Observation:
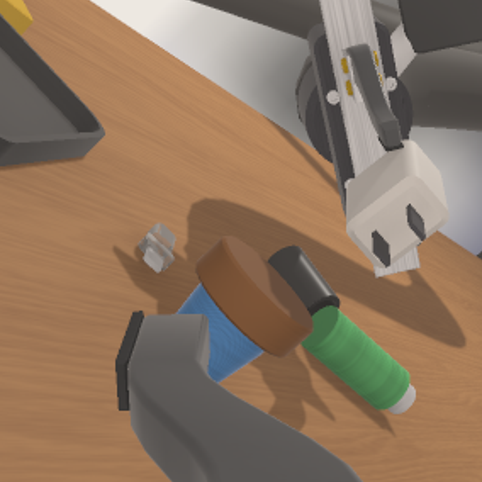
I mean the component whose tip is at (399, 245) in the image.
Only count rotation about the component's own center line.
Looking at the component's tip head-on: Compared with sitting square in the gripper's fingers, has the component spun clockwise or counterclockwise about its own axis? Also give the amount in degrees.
Counterclockwise, 28°
